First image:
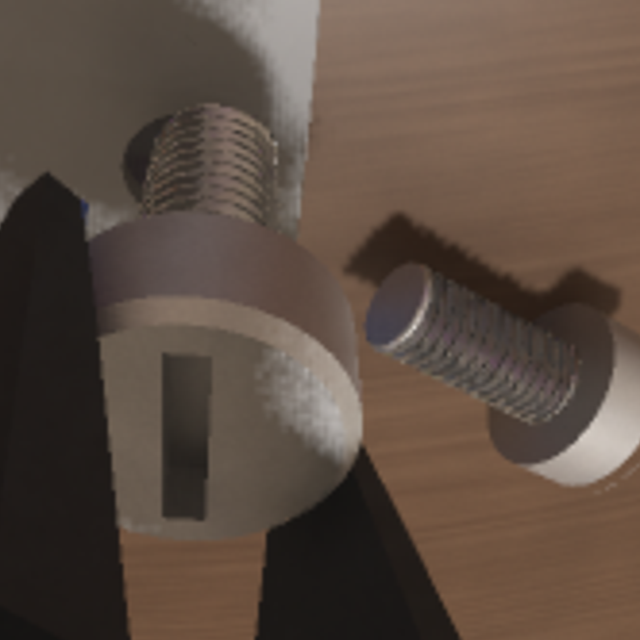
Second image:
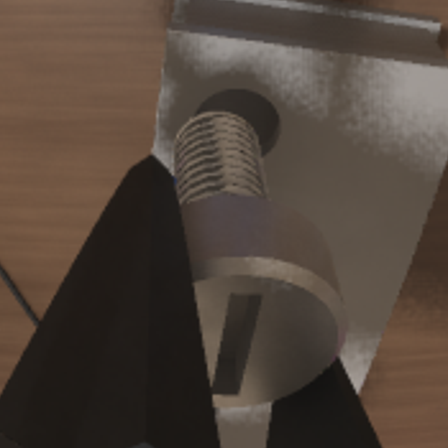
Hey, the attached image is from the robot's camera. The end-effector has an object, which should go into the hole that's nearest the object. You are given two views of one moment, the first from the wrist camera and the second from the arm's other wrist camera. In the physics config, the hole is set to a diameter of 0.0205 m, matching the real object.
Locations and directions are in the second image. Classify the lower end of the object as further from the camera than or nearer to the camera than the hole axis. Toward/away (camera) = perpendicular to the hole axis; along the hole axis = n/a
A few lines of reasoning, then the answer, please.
The second image: tip at [216, 144], hole at [236, 127]
The first image: tip at [215, 157], hole at [186, 168]
Let g be the gap along the axis, d the offset away from the second image's camera, and s the offset to the right in the second image
s ≈ -4.7 mm
In the second image it looks 3.9 mm out along the axis: 0.5 g + 0.87 d + 0.02 s = 3.9
In the first image it looks -1.8 mm out along the axis: 0.54 g - 0.84 d + 0.09 s = -1.8
Solving: g = 2.4 mm, d = 3.2 mm
Answer: further

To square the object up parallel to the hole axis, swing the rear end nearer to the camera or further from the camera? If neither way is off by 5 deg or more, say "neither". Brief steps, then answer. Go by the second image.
If it were straight, the object would be seen about 31° from end-on
It's seen about 33° from end-on
Its rear end leans 33 - 31 = 2° further from the camera, so its tip points nearer to the camera
Answer: neither

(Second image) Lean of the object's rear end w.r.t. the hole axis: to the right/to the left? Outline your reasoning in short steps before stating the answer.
Tip at [216, 144]
50 mm back along its center line: [230, 298]
If it were straight, that would be at [210, 292]
The difference has a component of 19.8 px to the right
At about 5.76 px/mm, that's 19.8 / 5.76 = 3.4 mm
Its rear end leans asin(3.4 / 50) = 4° that way, so its tip points to the left
Answer: right
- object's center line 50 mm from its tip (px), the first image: [192, 372]
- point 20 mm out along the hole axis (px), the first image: [186, 243]
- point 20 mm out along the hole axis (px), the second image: [237, 175]
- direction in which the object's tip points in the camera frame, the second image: [-0.07, -0.43, 0.90]
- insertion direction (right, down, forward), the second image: [0.00, -0.40, 0.92]
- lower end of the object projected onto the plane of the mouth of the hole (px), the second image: [216, 139]
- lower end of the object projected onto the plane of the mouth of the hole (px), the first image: [214, 148]
